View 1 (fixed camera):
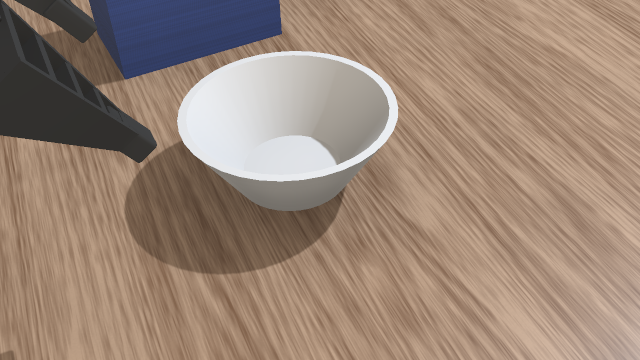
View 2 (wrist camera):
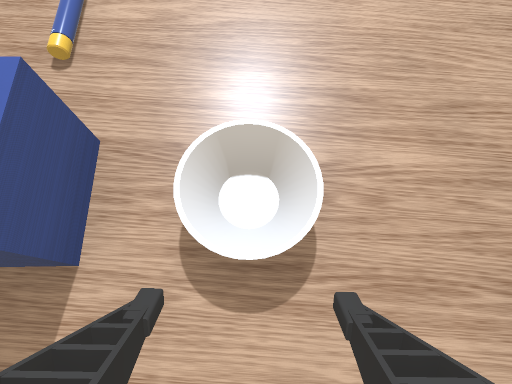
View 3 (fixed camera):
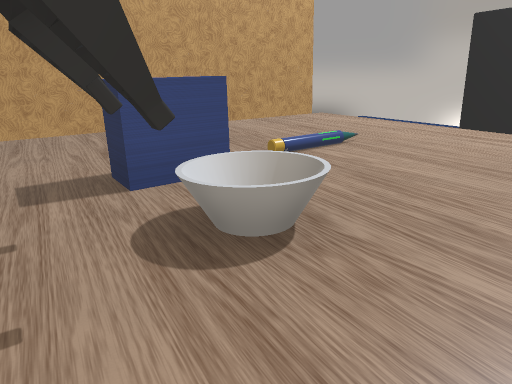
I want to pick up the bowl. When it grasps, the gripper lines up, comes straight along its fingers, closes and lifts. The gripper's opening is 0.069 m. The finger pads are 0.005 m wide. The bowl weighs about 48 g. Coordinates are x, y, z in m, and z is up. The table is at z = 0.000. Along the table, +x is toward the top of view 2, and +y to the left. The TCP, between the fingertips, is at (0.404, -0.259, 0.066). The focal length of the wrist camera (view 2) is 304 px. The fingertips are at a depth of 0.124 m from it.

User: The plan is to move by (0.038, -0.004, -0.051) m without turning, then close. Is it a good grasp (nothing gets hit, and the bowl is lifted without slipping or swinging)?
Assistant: No.
